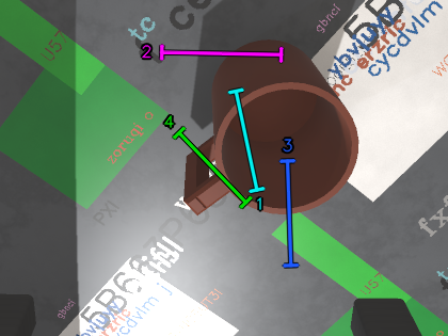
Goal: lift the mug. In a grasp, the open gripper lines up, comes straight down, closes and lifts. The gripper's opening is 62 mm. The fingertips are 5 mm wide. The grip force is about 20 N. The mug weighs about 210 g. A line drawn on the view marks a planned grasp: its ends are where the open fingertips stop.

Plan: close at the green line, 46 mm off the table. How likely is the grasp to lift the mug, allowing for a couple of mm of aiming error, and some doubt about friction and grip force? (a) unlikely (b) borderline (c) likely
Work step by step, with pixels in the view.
Open fingertips: (179, 132) and (245, 202)
Way in: clear.
The fingers overlap it by 35 mm from their tips.
Width at the pads: 8 mm
Once gripped, the pads press on it head-on.
Weight: about 210 g
Center of mass: (265, 121), 43 mm horizontally from the middle of where it's gripped
The pads can hold that.
Answer: c
